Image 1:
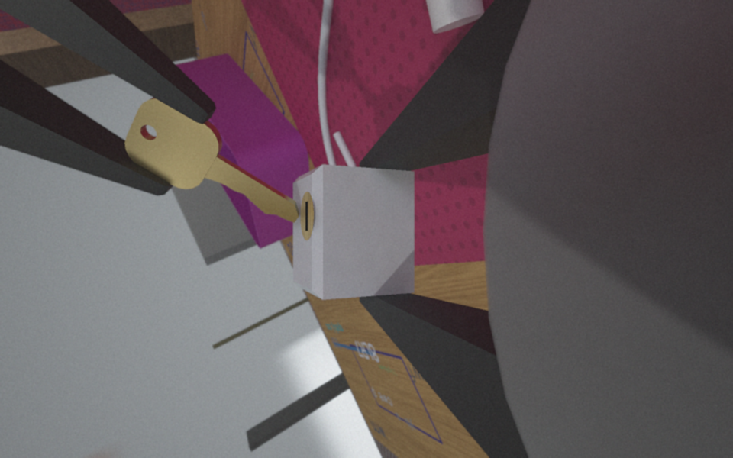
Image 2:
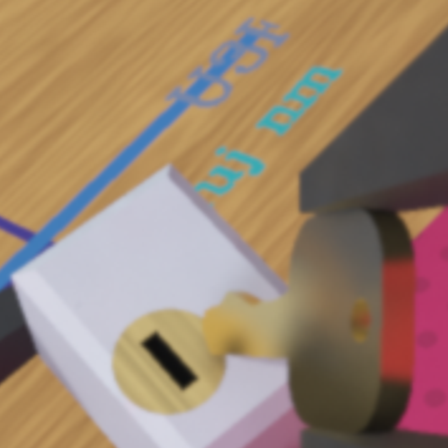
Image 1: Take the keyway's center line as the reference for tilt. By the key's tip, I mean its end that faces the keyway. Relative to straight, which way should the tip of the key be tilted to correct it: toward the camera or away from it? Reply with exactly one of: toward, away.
away
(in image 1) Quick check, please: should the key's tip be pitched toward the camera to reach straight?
No
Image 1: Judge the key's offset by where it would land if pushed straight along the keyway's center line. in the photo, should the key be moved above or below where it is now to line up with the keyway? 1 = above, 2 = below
1
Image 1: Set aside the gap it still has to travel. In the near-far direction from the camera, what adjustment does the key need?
Move it nearer the camera.
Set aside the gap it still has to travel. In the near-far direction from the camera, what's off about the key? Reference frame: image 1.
It's too far from the camera.
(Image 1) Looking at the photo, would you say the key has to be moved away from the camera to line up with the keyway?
No
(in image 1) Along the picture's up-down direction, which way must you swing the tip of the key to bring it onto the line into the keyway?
Upward
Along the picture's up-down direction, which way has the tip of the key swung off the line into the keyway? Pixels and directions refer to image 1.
Downward
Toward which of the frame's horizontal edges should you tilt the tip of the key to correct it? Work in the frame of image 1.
Toward the top edge
